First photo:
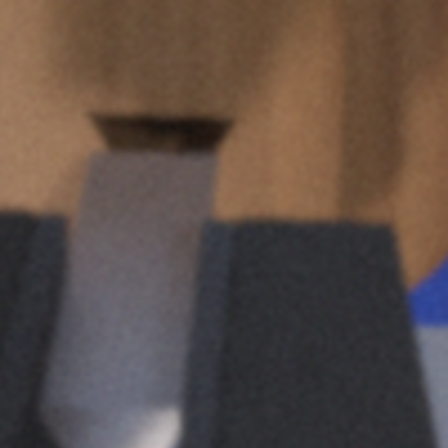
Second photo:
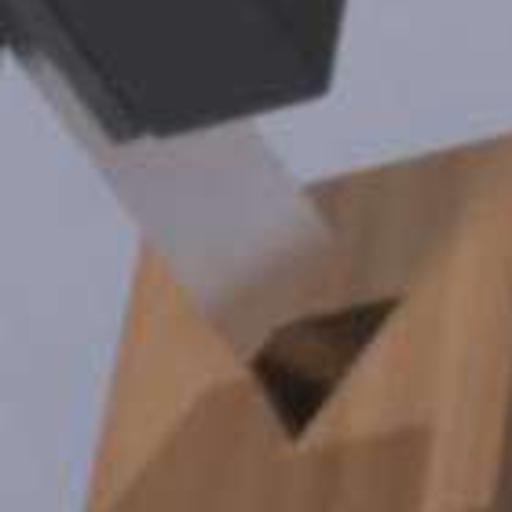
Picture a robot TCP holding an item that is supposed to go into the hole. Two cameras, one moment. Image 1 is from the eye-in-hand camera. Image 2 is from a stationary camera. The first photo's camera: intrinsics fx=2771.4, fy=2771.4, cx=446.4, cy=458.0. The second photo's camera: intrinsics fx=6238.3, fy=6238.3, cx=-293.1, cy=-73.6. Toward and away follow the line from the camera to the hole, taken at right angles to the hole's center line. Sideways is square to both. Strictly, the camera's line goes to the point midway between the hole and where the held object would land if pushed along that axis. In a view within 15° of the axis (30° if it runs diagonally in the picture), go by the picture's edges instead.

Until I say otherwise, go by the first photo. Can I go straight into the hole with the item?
Yes. It's lined up and straight, so guide it straight in.
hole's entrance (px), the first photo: [162, 156]
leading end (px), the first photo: [155, 187]
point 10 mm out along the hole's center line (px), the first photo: [152, 218]
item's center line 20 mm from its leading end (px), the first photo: [133, 324]
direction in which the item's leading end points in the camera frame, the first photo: [-0.04, -0.45, 0.89]
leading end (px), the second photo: [258, 297]
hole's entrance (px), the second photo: [309, 358]
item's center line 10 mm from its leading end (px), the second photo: [154, 154]
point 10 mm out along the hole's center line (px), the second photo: [207, 218]
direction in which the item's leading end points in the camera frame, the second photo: [0.51, 0.67, 0.54]
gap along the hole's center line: 4.7 mm
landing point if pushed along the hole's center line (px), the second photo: [306, 362]
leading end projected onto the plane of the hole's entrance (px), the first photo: [159, 159]
